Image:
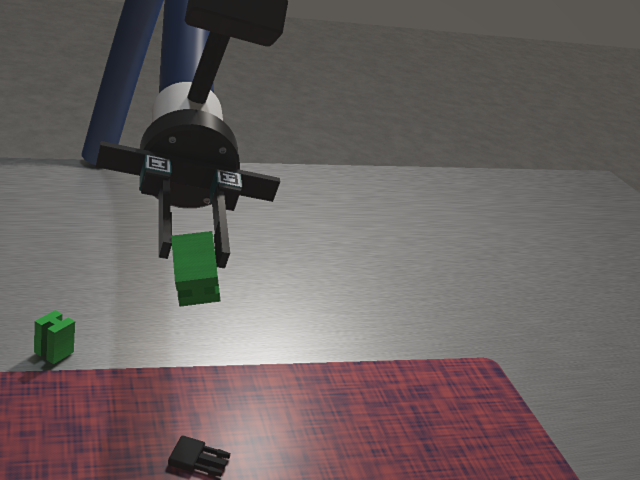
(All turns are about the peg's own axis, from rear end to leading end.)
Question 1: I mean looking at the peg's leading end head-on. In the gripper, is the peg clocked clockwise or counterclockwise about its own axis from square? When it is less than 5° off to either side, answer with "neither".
counterclockwise
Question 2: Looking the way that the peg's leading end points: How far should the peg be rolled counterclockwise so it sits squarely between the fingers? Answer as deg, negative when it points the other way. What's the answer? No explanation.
+19
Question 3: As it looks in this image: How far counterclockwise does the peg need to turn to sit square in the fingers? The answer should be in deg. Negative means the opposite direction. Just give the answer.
-19
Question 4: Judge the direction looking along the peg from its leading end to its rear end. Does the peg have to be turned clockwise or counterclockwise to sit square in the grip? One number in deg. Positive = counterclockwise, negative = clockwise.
-19
